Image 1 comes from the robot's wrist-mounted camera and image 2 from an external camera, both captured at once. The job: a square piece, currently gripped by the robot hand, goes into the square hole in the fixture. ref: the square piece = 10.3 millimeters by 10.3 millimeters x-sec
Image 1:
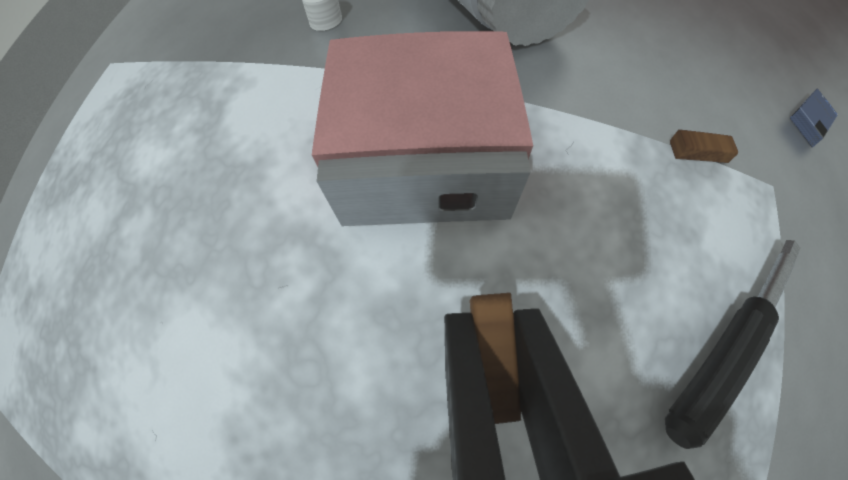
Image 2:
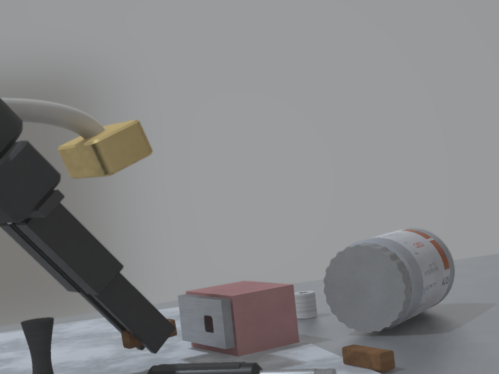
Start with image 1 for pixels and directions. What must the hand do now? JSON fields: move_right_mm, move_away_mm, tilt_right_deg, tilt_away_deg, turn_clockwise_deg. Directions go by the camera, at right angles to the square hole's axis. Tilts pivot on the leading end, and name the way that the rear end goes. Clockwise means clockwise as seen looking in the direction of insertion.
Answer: {"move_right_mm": -7.0, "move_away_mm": 3.4, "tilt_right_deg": -1, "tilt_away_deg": -4, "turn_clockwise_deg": 0}

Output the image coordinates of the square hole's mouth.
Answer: (457, 202)

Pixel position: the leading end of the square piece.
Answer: (489, 296)

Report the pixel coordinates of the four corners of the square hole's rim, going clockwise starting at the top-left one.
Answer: (439, 194), (477, 193), (474, 209), (439, 210)

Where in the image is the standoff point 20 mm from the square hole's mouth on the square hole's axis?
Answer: (462, 265)

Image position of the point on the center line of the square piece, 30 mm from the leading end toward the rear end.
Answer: (498, 408)

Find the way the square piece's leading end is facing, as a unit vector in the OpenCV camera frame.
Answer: [-0.06, -0.95, 0.30]

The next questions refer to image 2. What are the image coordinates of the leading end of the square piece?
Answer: (172, 327)

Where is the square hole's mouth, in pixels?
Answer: (208, 324)

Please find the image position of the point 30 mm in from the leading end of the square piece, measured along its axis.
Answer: (130, 338)

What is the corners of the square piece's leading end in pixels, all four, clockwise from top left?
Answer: (166, 318), (174, 319), (177, 335), (169, 334)

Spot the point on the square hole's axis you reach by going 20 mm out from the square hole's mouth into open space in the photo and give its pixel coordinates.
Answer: (182, 329)

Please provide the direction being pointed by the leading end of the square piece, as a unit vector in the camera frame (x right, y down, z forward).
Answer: [0.81, -0.15, 0.56]

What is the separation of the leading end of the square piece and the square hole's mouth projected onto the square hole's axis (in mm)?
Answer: 30.5 mm

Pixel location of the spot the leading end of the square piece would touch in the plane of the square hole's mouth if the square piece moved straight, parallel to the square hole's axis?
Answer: (213, 318)

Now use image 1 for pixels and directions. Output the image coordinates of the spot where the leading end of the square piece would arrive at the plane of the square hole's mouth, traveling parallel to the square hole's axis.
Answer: (480, 195)
